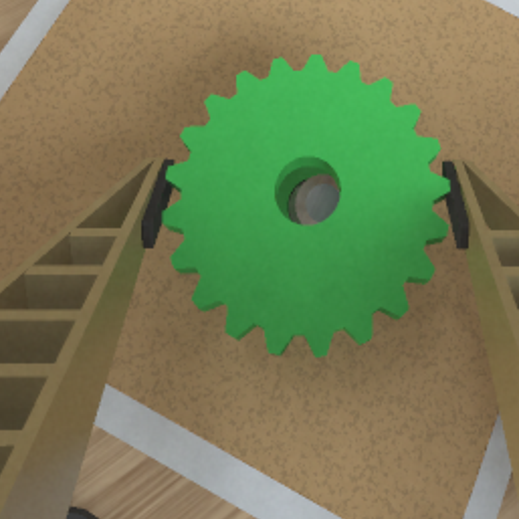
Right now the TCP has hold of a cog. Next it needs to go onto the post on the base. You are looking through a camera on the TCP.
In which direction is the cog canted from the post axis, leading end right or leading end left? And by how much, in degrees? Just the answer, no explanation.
Right, 5°
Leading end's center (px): [308, 198]
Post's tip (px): [323, 203]
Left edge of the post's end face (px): [305, 203]
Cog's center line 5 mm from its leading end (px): [307, 192]
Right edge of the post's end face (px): [342, 203]
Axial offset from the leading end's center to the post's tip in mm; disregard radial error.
Can't tell exactly from nearly end-on: about 0 to 14 mm. A look from the side would settle it.
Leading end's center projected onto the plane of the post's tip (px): [306, 199]
